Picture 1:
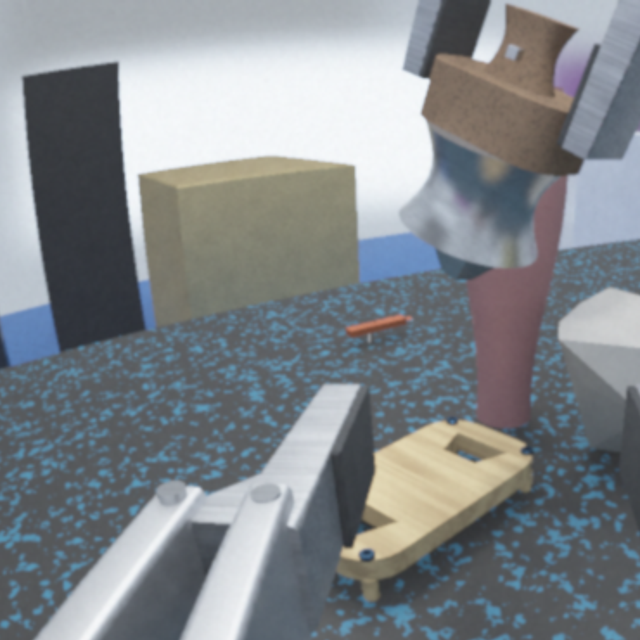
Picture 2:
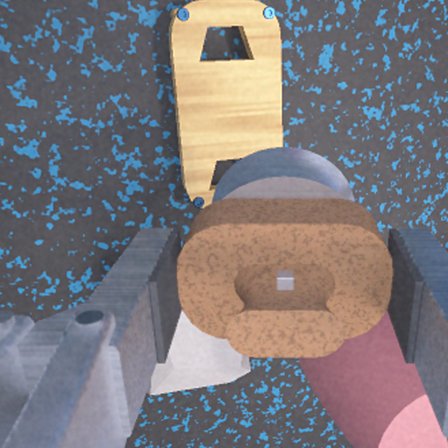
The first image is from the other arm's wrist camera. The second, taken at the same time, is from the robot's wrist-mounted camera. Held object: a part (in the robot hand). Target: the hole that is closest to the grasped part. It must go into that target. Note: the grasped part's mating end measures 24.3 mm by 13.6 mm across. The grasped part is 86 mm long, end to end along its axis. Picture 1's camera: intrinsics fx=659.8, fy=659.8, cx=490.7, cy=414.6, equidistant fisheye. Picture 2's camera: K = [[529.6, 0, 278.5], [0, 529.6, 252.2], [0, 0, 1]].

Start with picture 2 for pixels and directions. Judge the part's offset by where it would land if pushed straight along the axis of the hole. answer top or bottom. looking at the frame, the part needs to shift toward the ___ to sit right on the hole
bottom
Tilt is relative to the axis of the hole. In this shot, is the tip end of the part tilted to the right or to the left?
It's tilted to the right.
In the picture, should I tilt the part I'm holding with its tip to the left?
Yes
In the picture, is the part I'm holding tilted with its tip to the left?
No
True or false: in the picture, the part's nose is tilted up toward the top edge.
True
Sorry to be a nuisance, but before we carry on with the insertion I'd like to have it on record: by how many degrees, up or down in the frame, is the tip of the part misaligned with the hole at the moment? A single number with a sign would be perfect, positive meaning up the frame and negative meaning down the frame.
+2°
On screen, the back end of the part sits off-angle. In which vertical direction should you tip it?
Up
